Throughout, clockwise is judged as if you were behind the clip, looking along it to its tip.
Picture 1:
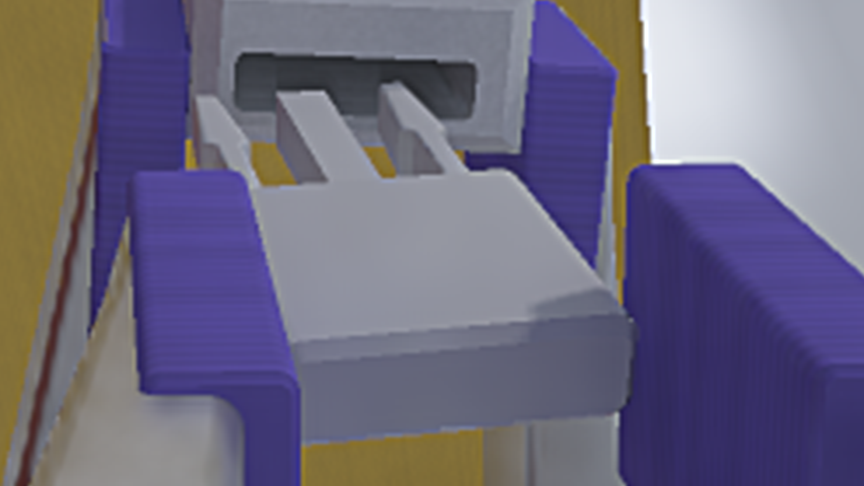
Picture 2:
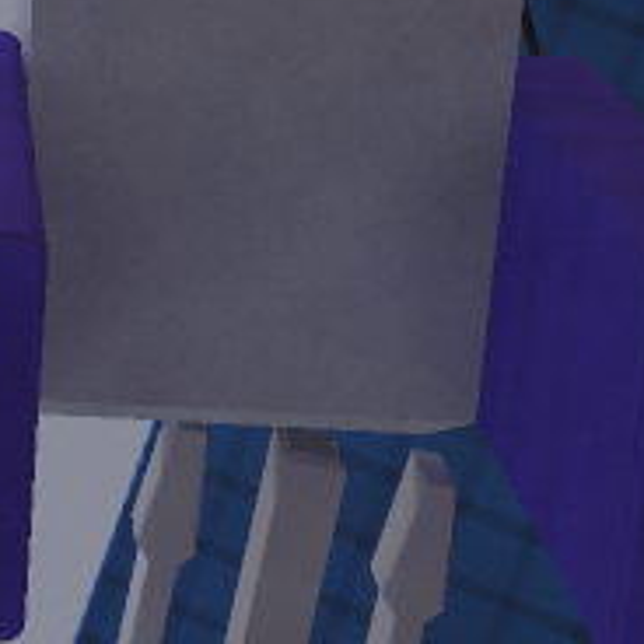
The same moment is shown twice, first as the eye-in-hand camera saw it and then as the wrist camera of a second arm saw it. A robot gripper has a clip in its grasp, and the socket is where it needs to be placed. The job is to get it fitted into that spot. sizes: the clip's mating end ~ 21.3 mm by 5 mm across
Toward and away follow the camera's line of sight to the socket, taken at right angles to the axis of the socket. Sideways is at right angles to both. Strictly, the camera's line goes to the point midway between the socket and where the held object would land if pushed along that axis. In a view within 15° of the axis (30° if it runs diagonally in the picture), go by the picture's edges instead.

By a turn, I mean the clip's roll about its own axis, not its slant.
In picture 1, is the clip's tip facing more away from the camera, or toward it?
Away
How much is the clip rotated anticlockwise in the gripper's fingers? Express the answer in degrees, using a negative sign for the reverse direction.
0
